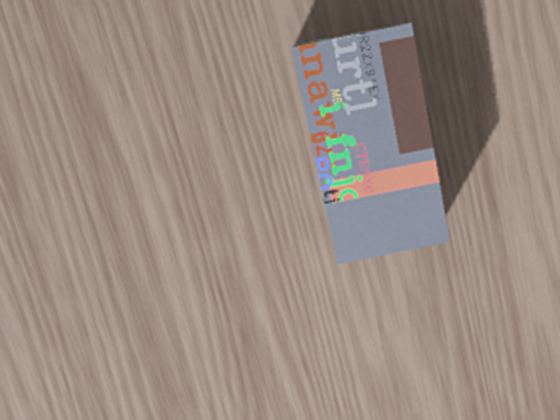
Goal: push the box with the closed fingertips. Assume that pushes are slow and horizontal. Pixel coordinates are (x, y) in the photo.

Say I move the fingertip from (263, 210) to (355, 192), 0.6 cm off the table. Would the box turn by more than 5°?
Yes.
